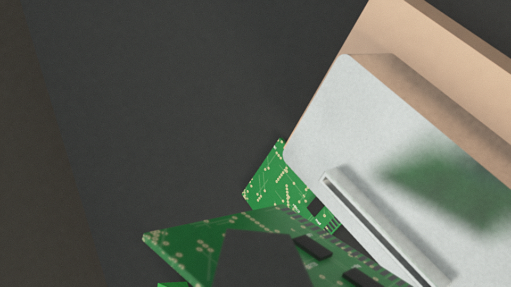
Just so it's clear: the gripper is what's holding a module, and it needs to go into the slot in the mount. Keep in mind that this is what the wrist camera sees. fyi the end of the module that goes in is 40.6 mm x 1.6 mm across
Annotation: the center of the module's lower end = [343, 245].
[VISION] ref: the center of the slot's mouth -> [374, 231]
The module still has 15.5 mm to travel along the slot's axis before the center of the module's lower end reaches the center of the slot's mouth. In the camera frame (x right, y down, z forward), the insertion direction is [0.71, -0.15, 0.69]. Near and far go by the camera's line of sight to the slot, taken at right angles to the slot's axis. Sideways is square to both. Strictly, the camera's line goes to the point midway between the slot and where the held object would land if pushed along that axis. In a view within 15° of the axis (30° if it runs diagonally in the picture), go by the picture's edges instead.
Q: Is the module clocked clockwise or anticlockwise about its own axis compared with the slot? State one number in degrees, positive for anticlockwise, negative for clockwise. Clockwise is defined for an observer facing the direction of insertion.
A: 18
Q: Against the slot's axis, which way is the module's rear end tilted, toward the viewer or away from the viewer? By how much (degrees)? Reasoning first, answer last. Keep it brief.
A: Leading end at [343, 245]
10 mm back along its center line: [322, 253]
If it were straight, that would be at [319, 258]
The difference has a component of 4.6 px toward the viewer
At about 3.17 px/mm, that's 4.6 / 3.17 = 1.5 mm
Its rear end leans asin(1.5 / 10) = 9° that way, so its leading end points away from the viewer
So: Toward, 9°
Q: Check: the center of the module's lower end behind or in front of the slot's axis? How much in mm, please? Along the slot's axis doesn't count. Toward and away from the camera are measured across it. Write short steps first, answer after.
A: Leading end at [343, 245], slot at [374, 231]
Gap along the axis ≈ 15.5 mm
Pushed straight in, it lands at [376, 228]
Its miss has a component of 3.8 px toward the viewer
Scale that way ≈ 3.03 px/mm
Offset = 3.8 / 3.03 = 1.3 mm
So: In front, 1.3 mm
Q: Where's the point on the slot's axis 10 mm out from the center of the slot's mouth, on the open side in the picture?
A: [353, 242]
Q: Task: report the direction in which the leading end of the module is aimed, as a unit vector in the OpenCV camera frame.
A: [0.64, -0.02, 0.76]
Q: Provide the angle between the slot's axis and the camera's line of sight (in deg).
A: 36°
